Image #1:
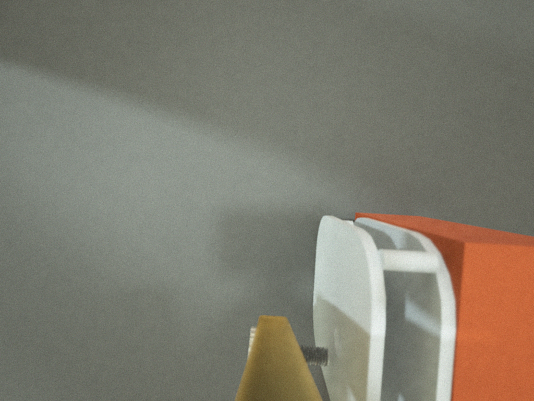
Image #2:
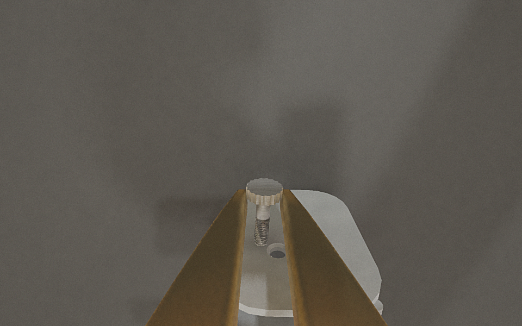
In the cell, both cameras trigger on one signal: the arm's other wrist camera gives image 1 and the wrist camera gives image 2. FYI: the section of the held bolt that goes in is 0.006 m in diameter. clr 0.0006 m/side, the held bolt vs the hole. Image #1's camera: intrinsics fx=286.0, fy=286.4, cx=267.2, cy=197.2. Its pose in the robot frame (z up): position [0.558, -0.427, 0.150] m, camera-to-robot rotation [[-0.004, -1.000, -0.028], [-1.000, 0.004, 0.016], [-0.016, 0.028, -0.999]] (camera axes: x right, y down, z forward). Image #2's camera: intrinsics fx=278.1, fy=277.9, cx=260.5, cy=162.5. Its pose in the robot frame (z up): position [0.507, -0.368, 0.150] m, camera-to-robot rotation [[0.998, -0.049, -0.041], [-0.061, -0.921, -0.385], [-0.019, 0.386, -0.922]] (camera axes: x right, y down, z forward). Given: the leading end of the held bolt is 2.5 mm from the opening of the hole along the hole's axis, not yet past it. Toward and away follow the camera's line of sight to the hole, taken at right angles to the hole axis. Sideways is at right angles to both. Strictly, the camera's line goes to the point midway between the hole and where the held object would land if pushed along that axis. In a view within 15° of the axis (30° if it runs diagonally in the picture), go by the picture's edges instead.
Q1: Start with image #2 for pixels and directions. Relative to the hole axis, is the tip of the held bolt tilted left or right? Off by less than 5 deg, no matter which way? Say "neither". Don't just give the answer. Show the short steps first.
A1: Tip at (261, 241)
20 mm back along its center line: (263, 202)
If it were straight, that would be at (261, 201)
The difference has a component of 2.6 px right
At about 2.49 px/mm, that's 2.6 / 2.49 = 1.0 mm
Its back end leans asin(1.0 / 20) = 3° that way, so its tip points left
Answer: neither
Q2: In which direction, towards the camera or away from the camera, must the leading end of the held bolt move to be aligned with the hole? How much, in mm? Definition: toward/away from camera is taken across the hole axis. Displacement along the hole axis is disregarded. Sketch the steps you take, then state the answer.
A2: Image #2: tip at (261, 241), hole at (277, 250)
Image #1: tip at (327, 357), hole at (337, 340)
Let g be the gap along the axis, d the offset away from image #2's camera, and s the offset to the right in image #2
s ≈ -7.2 mm
In image #2 it looks 3.1 mm out along the axis: 0.76 g + 0.64 d + 0.02 s = 3.1
In image #1 it looks 3.6 mm out along the axis: 0.97 g + 0.2 d - 0.11 s = 3.6
Solving: g = 2.4 mm, d = 2.2 mm
Answer: 2.2 mm towards
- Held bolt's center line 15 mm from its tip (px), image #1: (284, 352)
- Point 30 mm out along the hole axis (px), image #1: (248, 334)
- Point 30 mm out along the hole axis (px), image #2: (279, 187)
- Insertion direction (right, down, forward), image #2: [0.00, 0.92, 0.39]
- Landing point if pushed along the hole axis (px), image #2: (261, 246)
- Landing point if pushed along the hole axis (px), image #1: (334, 357)
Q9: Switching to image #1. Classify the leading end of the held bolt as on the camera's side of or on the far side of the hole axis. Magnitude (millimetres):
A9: 5.5 mm to the far side
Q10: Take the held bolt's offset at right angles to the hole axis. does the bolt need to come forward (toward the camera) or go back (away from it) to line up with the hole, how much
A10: forward, 5.5 mm
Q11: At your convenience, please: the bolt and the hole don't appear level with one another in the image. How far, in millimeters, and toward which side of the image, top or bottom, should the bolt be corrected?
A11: Toward the top, 5.2 mm
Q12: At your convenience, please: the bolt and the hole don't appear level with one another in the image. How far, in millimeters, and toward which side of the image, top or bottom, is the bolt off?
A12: Toward the bottom, 5.2 mm
